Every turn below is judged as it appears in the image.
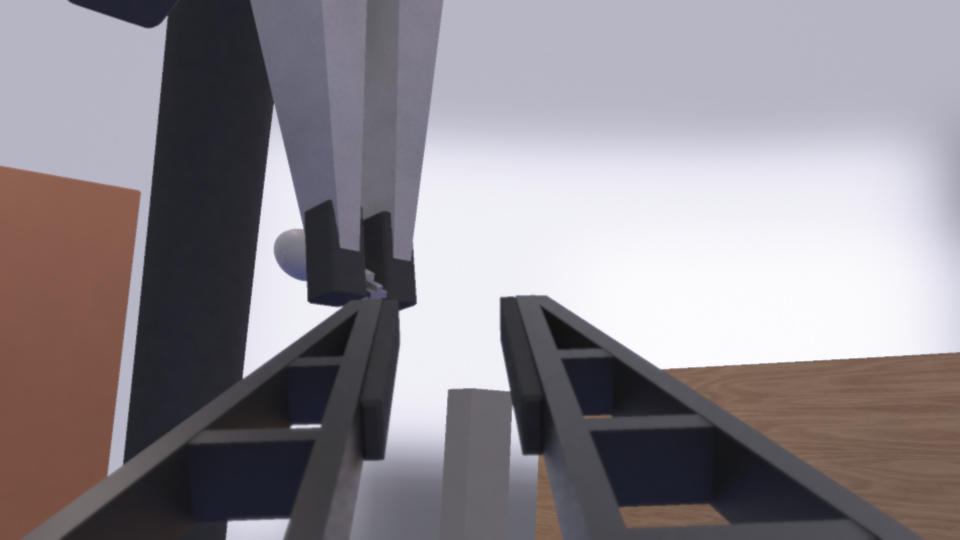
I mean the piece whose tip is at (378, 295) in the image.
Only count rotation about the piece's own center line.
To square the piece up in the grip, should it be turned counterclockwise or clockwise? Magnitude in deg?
Clockwise, 12°

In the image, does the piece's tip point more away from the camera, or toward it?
Toward
